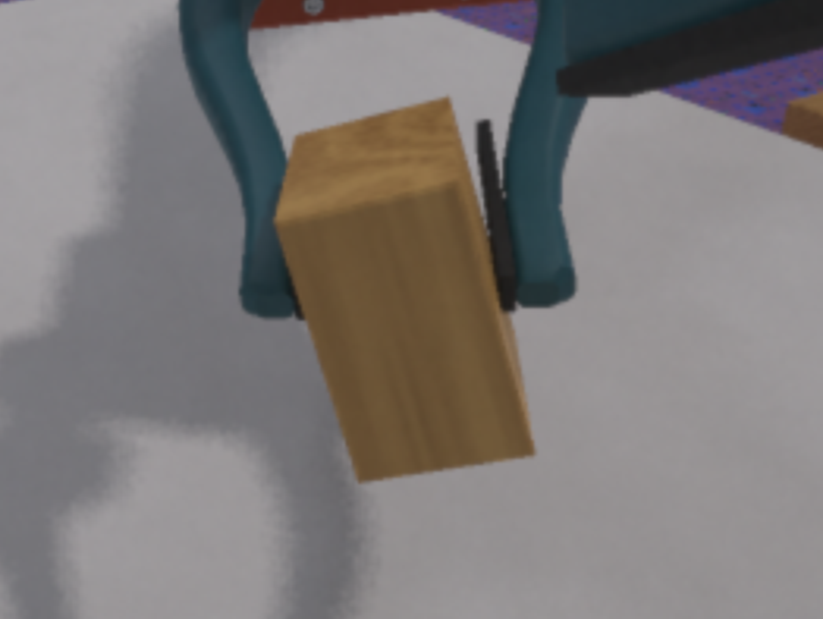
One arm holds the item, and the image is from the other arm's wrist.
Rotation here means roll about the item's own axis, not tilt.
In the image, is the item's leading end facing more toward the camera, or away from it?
Toward
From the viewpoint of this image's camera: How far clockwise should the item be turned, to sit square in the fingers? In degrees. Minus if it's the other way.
11
